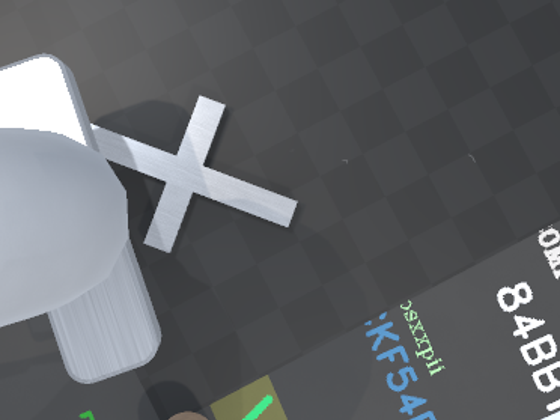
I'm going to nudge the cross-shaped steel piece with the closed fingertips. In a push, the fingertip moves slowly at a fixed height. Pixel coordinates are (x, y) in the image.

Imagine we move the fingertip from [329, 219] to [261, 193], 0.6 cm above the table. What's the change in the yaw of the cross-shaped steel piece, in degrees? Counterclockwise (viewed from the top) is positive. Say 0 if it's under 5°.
0
